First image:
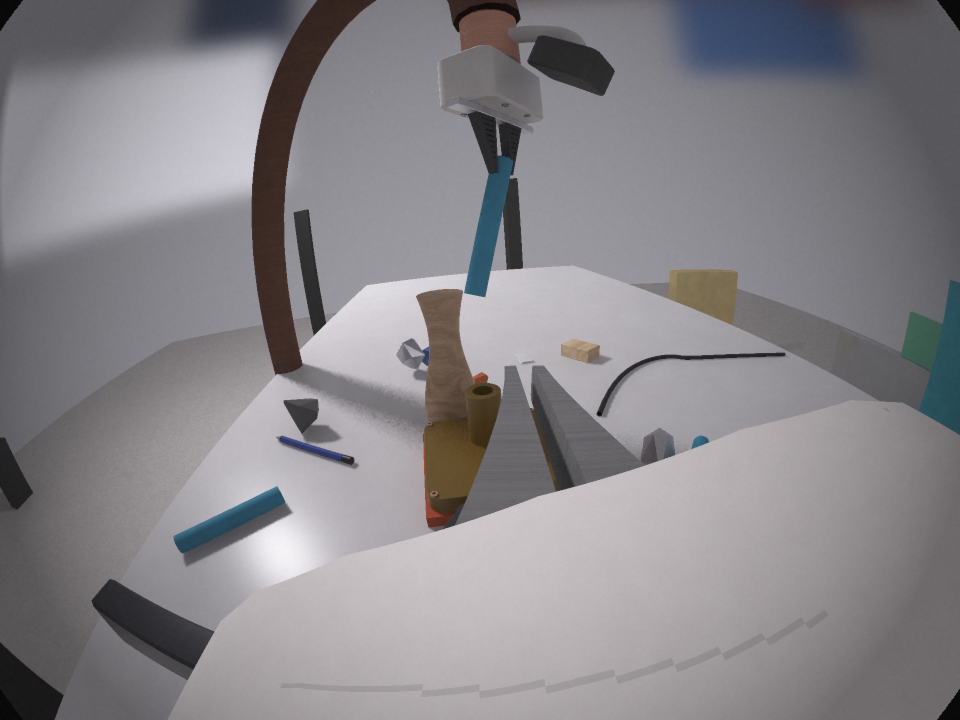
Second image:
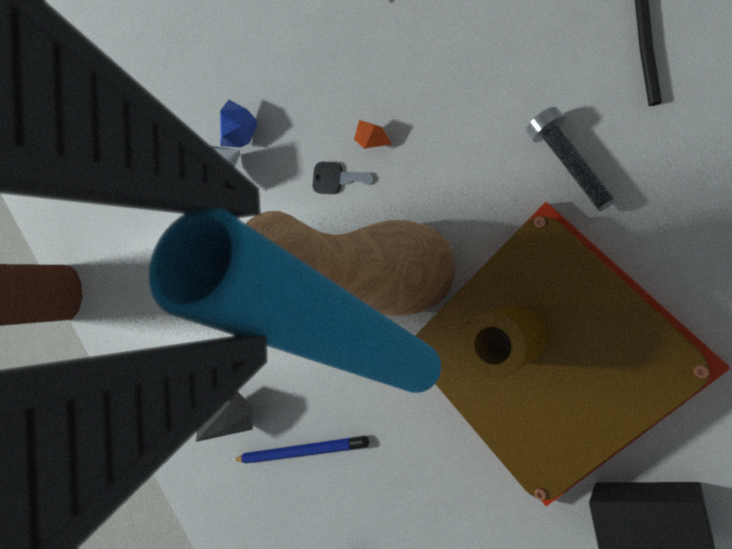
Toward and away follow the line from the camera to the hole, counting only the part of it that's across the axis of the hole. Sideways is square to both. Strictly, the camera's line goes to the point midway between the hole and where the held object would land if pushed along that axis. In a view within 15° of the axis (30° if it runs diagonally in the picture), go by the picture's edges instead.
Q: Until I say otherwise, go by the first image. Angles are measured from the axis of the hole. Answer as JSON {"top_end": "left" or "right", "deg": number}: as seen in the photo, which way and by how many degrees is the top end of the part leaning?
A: {"top_end": "right", "deg": 16}

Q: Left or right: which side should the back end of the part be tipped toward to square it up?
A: Left

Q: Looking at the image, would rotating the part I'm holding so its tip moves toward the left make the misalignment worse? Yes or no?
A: Yes

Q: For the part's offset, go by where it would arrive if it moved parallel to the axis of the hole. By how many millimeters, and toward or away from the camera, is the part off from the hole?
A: 3.4 mm away from the camera.

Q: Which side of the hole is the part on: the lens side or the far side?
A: the far side

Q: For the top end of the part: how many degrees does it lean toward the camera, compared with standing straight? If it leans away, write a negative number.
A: -10°
